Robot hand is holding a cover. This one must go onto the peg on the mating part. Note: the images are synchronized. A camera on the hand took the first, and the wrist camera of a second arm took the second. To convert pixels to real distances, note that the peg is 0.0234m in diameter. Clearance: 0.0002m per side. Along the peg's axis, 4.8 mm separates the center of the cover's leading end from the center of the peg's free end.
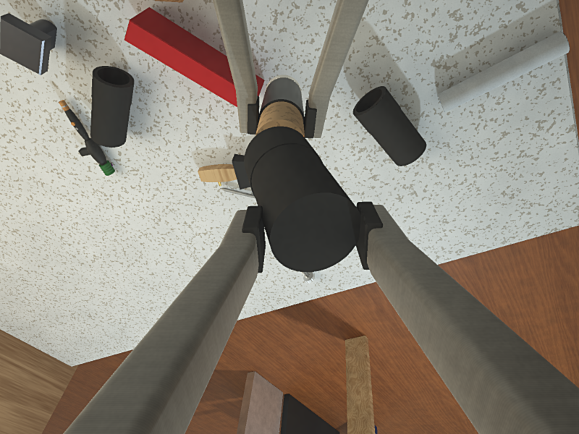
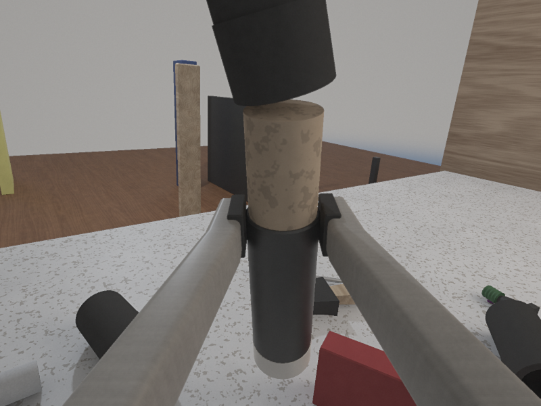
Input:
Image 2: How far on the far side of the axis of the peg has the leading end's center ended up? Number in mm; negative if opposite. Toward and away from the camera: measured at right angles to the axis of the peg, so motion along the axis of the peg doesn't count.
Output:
5
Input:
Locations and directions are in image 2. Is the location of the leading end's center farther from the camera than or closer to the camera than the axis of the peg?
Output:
Farther
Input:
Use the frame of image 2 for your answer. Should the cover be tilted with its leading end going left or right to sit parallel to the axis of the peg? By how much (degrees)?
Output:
13° left
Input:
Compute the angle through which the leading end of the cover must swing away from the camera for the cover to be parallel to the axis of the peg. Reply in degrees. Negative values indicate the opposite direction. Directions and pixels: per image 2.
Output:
0
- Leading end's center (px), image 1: [278, 159]
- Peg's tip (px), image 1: [279, 145]
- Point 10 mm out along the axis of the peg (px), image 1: [279, 153]
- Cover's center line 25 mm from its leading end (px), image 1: [290, 184]
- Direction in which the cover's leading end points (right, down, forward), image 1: [-0.21, -0.52, 0.83]
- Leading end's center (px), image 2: [284, 88]
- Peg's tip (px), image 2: [283, 109]
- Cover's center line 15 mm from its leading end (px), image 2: [272, 33]
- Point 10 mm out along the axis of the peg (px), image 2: [283, 72]
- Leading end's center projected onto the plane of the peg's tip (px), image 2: [283, 104]
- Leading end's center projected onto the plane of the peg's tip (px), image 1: [278, 155]
